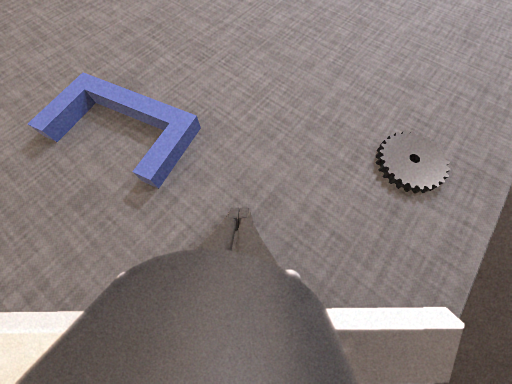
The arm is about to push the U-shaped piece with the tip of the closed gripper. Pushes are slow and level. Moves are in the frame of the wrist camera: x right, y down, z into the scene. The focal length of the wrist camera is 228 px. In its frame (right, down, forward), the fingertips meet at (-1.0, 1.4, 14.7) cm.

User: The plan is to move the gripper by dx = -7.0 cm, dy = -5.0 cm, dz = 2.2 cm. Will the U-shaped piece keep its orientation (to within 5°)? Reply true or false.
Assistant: true

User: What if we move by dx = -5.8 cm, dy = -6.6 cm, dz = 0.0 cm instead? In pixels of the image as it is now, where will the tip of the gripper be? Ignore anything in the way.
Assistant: (150, 111)
